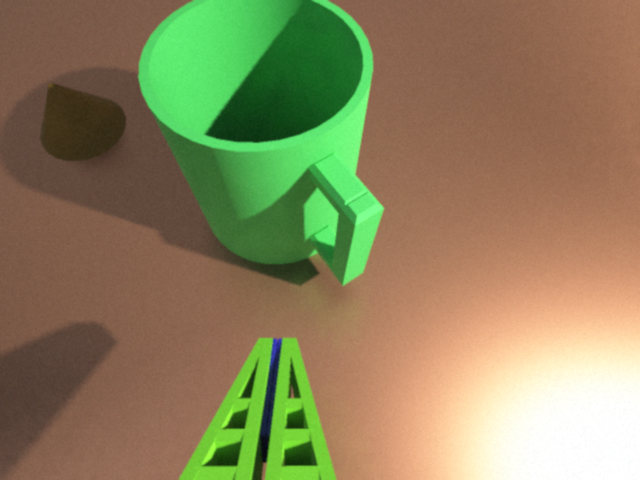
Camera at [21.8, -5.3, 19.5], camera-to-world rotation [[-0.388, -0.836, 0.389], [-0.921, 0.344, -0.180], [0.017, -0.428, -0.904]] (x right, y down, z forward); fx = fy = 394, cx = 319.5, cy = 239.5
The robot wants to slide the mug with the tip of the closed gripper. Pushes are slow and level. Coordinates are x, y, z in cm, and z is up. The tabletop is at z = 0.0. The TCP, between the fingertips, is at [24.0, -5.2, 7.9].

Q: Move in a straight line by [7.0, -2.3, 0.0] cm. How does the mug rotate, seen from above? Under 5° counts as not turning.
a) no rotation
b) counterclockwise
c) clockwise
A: a

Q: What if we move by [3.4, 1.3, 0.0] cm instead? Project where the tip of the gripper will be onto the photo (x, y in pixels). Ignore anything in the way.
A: [201, 265]

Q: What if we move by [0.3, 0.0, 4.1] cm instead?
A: [256, 299]
